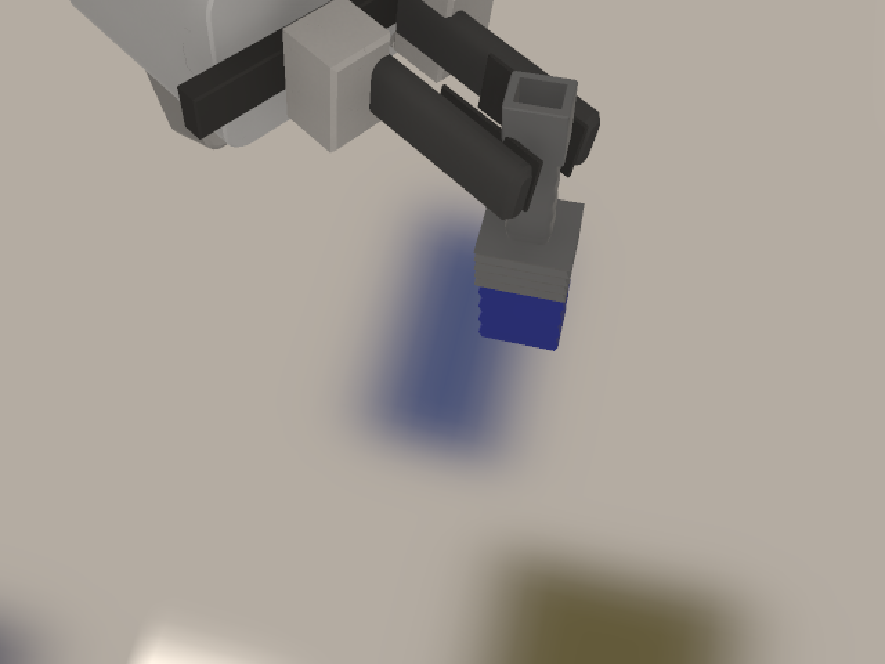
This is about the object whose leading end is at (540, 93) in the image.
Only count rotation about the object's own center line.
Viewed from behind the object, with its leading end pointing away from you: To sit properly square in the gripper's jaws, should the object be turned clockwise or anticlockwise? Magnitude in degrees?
29.2° anticlockwise
